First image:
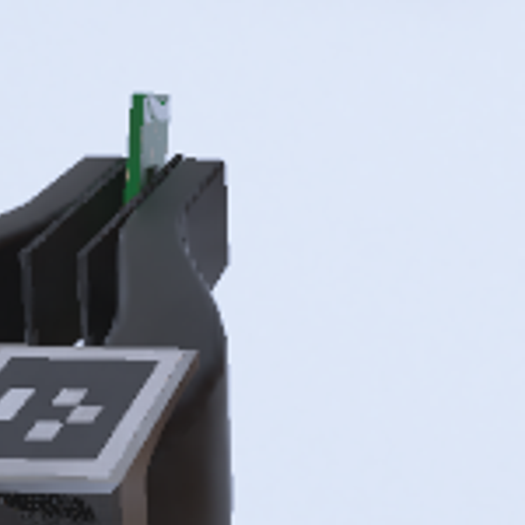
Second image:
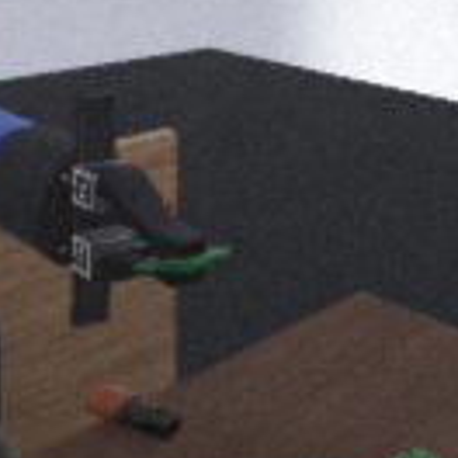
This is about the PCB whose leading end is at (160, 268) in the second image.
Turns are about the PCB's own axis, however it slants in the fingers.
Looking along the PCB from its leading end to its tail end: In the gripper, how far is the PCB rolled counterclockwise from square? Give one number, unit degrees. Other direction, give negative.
13

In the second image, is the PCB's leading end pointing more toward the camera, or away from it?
Toward
